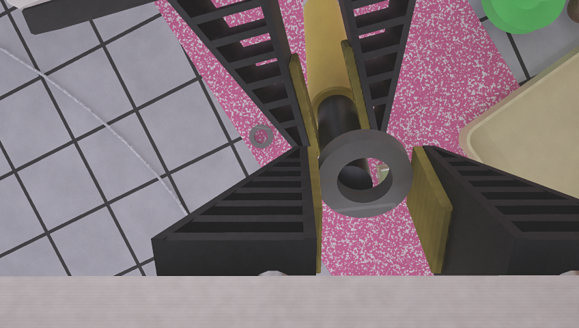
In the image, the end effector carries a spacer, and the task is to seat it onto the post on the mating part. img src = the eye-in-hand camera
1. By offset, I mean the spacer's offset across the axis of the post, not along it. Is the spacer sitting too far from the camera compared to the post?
No

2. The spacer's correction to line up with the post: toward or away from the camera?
Away

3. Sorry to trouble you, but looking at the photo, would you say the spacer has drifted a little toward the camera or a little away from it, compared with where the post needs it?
toward

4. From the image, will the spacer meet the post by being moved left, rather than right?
Yes
